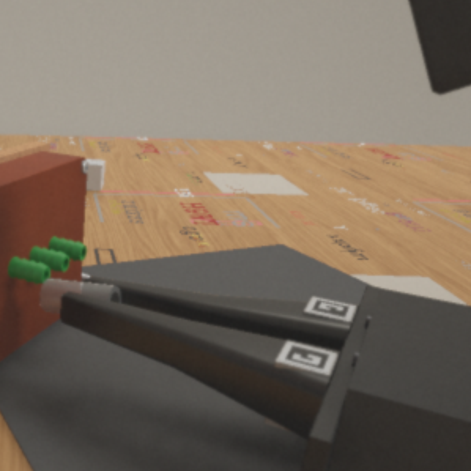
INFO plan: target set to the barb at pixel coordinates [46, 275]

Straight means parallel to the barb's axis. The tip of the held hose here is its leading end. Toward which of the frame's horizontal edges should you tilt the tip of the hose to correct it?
Toward the top edge

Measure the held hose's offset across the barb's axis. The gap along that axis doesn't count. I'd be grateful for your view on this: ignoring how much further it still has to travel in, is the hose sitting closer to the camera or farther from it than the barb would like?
farther

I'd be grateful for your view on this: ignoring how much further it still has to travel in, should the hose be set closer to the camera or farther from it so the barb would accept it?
closer

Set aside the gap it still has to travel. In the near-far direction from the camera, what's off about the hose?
It's too far from the camera.

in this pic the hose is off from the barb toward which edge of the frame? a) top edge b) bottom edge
b

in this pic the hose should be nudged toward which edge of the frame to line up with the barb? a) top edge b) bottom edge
a
